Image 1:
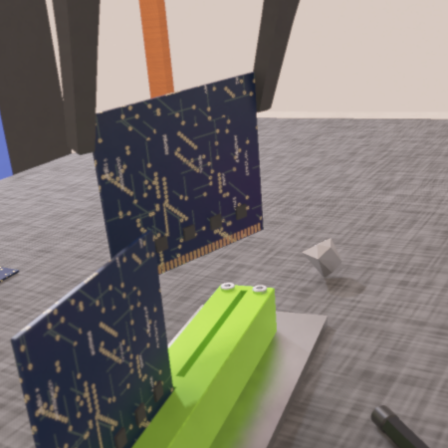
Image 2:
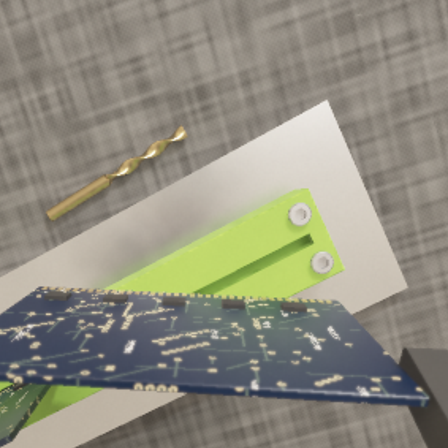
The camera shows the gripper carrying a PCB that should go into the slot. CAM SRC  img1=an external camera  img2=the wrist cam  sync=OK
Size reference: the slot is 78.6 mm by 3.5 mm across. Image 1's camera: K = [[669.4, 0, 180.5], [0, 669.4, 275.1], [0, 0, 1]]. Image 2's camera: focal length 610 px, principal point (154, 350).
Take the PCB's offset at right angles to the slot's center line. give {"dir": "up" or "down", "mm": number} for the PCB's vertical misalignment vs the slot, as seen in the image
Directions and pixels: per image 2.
{"dir": "up", "mm": 6}
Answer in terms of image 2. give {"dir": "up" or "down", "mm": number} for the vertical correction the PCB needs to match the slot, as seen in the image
{"dir": "down", "mm": 6}
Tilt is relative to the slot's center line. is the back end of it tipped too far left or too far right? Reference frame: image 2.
left
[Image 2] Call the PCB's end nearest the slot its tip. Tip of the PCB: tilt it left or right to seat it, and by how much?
Left by 2.3°
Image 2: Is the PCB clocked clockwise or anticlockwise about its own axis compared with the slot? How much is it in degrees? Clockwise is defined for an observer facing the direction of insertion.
29.6° clockwise
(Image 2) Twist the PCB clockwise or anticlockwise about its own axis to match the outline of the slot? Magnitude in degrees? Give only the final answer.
29.6° anticlockwise
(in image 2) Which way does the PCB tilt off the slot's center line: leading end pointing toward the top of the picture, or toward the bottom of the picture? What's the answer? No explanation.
Up
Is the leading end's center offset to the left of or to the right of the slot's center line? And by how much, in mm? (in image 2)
3 mm left
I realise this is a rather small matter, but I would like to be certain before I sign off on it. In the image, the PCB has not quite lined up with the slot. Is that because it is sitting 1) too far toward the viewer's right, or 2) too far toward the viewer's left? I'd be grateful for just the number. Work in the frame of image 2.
2
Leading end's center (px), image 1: (195, 258)
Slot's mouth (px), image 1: (215, 328)
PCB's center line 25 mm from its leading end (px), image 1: (188, 201)
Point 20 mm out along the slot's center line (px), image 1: (211, 285)
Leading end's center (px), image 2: (185, 296)
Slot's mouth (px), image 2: (194, 297)
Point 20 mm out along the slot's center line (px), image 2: (195, 309)
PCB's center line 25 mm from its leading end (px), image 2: (181, 319)
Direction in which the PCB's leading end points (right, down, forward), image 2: [0.09, -0.29, 0.95]
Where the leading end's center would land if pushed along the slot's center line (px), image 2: (185, 279)
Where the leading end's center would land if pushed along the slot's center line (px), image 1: (202, 326)
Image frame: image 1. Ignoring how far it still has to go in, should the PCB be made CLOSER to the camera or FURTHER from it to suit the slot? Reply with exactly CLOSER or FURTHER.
CLOSER
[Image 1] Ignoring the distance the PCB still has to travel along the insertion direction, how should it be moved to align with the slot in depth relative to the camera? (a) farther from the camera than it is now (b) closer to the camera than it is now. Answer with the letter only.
b
